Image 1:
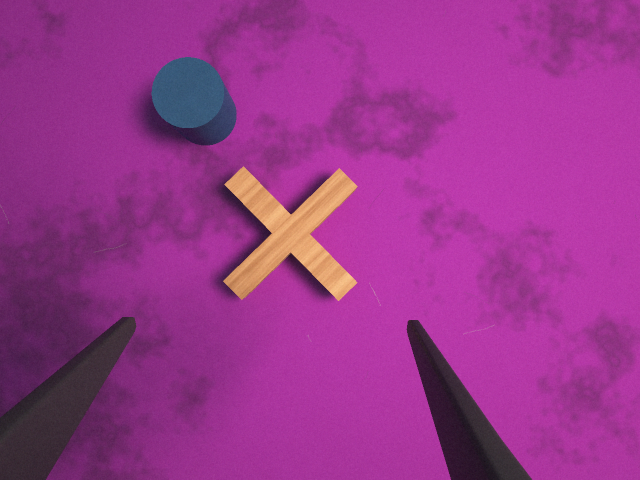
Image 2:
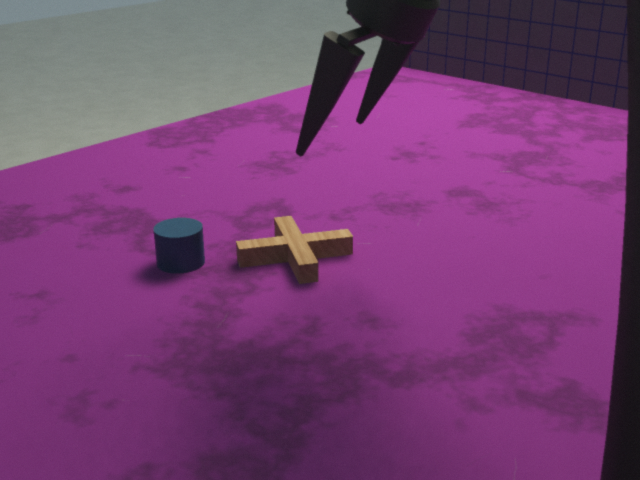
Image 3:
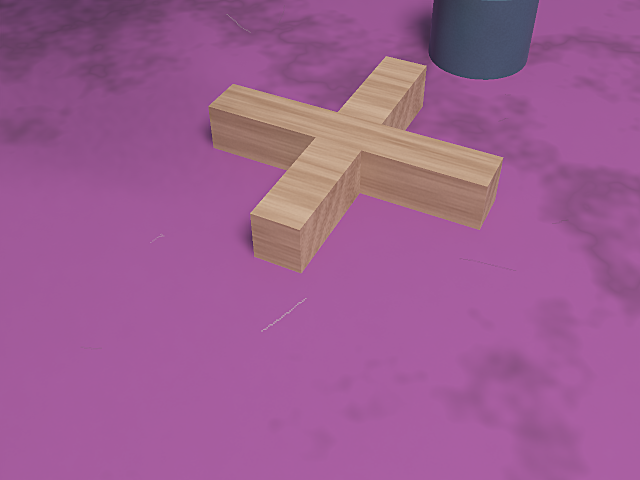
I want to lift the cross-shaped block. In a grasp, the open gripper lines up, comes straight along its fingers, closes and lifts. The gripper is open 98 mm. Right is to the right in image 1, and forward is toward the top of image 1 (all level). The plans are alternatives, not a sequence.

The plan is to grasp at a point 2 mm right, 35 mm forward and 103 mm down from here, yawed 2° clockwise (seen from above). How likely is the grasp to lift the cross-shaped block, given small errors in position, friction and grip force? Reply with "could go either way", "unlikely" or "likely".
unlikely

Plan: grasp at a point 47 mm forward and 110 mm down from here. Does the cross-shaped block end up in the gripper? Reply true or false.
true

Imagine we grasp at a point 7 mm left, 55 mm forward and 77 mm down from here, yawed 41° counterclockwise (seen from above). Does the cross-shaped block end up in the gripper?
No

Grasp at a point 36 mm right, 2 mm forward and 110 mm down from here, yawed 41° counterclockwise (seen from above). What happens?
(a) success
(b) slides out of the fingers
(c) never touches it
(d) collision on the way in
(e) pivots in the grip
a

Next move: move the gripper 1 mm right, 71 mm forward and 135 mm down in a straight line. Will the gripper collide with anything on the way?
Yes

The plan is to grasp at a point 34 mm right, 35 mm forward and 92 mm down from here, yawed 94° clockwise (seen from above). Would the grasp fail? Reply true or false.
true

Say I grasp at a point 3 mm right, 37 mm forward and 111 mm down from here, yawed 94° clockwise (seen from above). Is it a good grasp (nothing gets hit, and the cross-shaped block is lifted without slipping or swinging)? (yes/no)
yes

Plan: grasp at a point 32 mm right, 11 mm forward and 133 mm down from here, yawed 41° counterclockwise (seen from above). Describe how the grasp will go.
A finger hits the table on the way in.
